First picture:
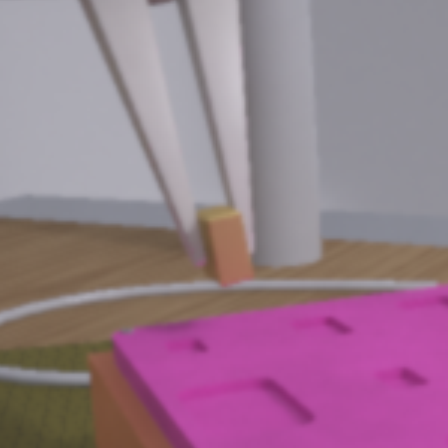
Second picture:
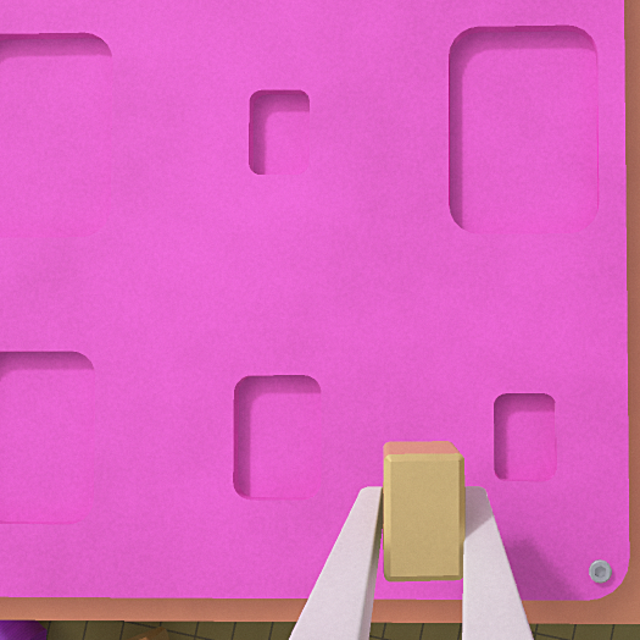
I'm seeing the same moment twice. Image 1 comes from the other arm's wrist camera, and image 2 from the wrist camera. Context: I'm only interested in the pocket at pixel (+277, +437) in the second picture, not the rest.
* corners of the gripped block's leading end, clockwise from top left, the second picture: x=388, y=446, x=448, y=446, x=448, y=545, x=388, y=546
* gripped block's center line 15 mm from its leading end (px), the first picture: x=220, y=234
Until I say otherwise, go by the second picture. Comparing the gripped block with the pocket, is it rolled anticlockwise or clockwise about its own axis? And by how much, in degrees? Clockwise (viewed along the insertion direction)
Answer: 0°
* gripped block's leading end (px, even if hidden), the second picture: x=418, y=496
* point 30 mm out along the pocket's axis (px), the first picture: x=317, y=240
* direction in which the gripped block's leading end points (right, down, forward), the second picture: [-0.10, 0.04, 0.99]
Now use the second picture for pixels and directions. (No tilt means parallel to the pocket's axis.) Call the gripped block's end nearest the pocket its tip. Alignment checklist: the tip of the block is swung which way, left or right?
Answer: left
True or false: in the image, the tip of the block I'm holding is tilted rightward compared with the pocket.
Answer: False
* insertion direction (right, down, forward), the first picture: [0.03, 0.97, 0.25]
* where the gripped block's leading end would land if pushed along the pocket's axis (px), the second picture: x=428, y=483
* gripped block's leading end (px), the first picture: x=229, y=278
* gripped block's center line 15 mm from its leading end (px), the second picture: x=422, y=509
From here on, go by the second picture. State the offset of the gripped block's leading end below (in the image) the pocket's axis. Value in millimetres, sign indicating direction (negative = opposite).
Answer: 9
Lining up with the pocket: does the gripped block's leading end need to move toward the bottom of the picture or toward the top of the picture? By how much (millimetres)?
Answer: 9 mm up
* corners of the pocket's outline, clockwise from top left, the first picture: x=285, y=321, x=329, y=315, x=357, y=332, x=310, y=339
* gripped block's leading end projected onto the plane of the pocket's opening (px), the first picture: x=232, y=332
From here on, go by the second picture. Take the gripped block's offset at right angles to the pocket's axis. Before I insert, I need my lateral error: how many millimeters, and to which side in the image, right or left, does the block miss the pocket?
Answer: 29 mm, right
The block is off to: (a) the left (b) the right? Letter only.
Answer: b
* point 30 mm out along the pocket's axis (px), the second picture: x=233, y=451
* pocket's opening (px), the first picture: x=320, y=326
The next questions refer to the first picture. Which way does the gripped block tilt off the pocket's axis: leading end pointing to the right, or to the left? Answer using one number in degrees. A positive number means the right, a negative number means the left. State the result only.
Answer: 8
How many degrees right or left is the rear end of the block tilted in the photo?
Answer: 8° left.
